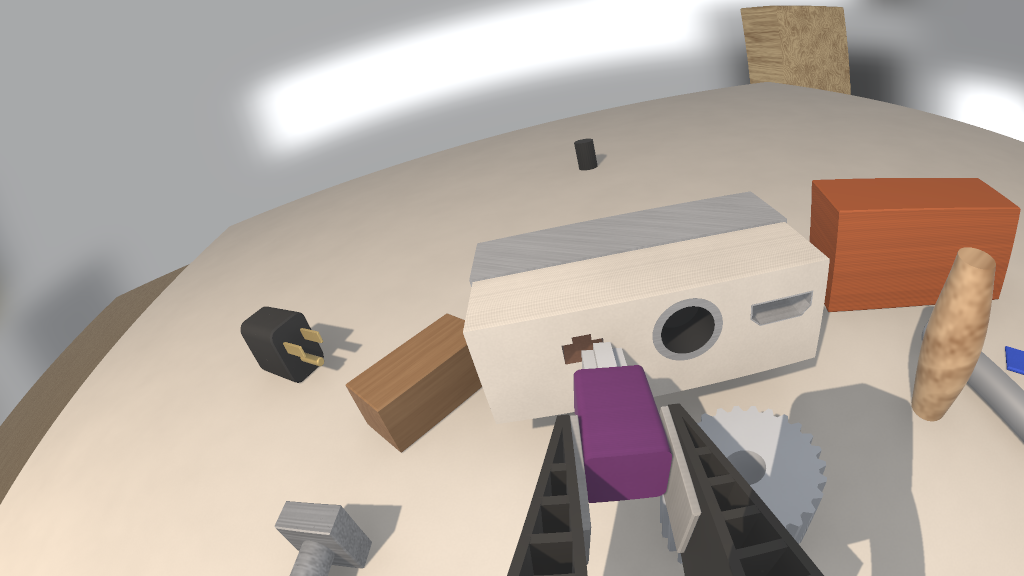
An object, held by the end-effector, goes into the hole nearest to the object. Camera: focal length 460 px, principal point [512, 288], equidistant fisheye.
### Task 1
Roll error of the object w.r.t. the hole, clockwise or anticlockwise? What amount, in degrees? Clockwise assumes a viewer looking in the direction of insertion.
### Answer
clockwise, 8°
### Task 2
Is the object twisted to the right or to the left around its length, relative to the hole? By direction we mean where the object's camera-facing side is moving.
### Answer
right
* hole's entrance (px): [584, 351]
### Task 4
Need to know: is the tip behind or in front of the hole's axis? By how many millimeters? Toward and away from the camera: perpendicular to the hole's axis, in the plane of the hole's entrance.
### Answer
behind, 3.2 mm
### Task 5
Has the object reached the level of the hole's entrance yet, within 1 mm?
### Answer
yes
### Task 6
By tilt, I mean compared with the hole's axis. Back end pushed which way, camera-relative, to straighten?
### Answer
Away from the camera.
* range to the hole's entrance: 13.3 cm
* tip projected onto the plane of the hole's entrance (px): [601, 356]
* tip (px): [601, 358]
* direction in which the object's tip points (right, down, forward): [0.05, -0.40, 0.92]
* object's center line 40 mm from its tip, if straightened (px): [624, 466]
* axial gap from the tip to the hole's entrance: 0.7 mm
